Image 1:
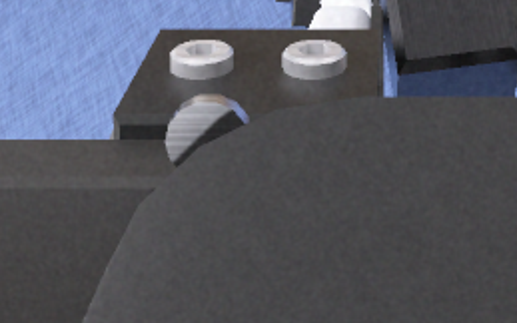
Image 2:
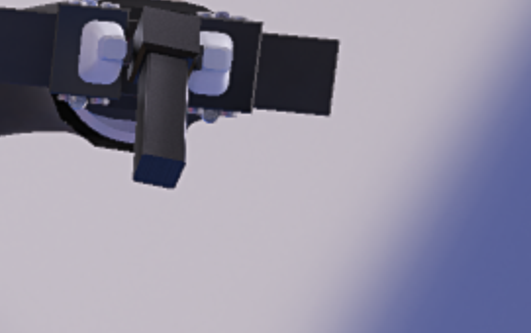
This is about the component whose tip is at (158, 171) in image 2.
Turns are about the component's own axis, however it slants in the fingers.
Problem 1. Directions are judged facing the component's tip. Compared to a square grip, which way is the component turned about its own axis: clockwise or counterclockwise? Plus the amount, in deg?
Clockwise, 8°
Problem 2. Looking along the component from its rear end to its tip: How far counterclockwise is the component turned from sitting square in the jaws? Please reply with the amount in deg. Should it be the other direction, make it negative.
8
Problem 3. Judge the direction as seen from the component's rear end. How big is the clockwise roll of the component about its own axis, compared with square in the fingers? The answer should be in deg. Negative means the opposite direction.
-8
